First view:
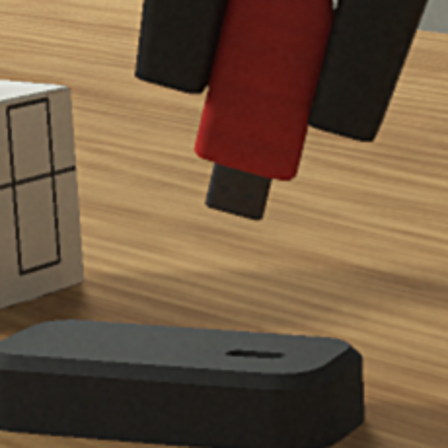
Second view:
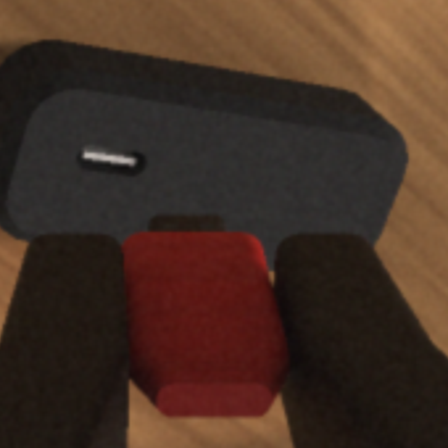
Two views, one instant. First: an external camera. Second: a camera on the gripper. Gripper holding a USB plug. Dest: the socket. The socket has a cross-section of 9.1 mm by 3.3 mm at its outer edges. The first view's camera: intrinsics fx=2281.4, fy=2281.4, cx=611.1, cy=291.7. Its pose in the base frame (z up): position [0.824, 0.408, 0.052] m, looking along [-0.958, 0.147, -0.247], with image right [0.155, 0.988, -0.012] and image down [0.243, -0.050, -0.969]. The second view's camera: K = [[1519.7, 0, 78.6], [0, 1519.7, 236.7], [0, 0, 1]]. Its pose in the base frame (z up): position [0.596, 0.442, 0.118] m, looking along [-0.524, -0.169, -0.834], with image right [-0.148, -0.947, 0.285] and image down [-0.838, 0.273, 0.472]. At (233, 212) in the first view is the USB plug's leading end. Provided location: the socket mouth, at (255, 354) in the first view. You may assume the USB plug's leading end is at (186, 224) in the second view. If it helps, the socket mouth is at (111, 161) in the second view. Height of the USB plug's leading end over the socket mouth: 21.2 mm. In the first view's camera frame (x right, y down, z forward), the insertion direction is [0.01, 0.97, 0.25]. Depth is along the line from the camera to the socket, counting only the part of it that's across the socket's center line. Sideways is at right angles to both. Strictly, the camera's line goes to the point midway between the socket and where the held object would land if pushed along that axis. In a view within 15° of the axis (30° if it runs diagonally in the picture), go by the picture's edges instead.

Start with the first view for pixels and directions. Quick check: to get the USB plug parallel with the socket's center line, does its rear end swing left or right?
Left
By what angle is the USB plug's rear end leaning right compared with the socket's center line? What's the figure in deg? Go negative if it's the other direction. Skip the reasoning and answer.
15
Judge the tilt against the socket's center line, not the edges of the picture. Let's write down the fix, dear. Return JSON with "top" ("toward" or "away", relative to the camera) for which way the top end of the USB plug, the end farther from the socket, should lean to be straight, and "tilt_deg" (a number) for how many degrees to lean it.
{"top": "away", "tilt_deg": 8}
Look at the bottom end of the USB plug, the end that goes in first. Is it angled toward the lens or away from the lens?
away
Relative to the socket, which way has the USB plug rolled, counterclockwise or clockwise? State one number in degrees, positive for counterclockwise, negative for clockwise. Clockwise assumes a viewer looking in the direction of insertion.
16
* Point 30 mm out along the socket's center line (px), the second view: (200, 287)
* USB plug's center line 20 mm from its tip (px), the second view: (200, 311)
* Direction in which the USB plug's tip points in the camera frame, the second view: [0.00, -0.42, 0.91]
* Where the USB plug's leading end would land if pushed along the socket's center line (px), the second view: (124, 141)
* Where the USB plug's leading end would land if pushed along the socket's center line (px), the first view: (241, 359)
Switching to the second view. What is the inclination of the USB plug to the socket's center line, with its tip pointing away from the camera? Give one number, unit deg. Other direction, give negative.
13
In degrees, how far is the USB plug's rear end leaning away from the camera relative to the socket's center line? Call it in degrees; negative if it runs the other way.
-13
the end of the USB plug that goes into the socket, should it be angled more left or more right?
left
